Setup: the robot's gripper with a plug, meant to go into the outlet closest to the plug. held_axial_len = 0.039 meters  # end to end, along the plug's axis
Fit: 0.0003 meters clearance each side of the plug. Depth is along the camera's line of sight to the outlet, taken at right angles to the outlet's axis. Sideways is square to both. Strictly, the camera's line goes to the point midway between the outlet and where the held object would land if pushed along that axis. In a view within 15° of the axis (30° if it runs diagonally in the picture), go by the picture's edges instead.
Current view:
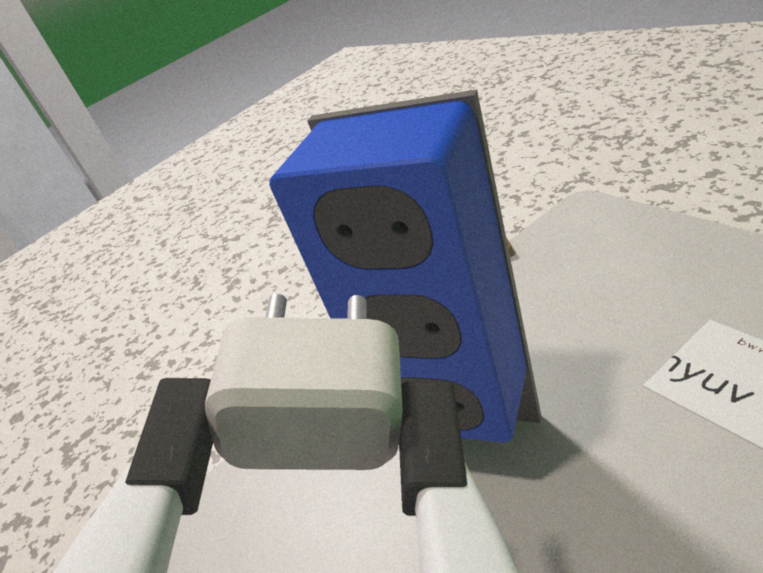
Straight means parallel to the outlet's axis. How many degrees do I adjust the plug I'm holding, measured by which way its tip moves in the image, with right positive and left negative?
17.2°
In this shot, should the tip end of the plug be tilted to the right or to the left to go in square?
It should be tilted to the right.
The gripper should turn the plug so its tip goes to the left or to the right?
So the tip goes to the right.
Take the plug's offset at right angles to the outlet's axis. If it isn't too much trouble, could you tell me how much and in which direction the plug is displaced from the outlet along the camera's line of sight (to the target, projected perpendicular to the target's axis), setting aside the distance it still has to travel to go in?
11.9 mm toward the camera
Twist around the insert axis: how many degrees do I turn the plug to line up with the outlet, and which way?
19.9°, counterclockwise
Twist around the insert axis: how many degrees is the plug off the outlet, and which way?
19.9°, clockwise
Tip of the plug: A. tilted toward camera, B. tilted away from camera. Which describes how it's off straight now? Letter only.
B
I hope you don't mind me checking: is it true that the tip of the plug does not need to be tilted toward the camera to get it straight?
No
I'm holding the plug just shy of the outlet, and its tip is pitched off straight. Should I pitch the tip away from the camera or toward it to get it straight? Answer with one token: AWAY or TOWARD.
TOWARD
